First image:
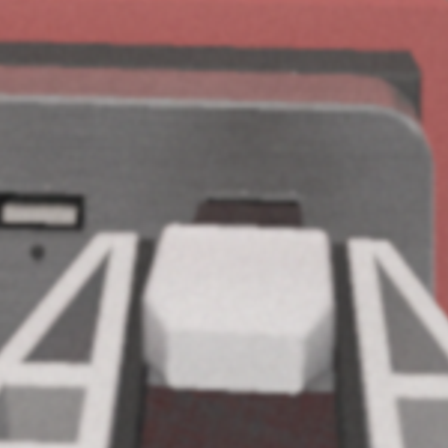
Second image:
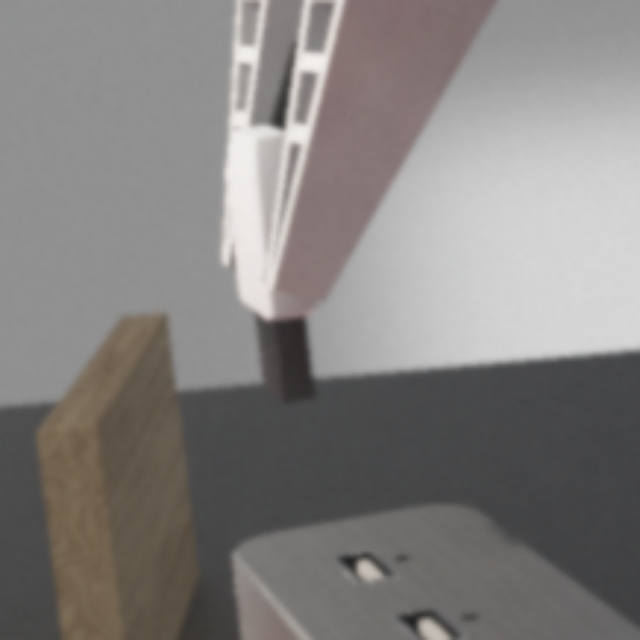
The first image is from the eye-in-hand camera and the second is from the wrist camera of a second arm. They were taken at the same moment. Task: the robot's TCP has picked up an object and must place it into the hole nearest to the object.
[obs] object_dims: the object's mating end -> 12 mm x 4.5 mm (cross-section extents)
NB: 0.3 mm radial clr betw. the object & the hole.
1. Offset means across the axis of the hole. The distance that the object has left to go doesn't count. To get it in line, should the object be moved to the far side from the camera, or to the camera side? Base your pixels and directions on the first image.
To the far side from the camera, 8.1 mm.
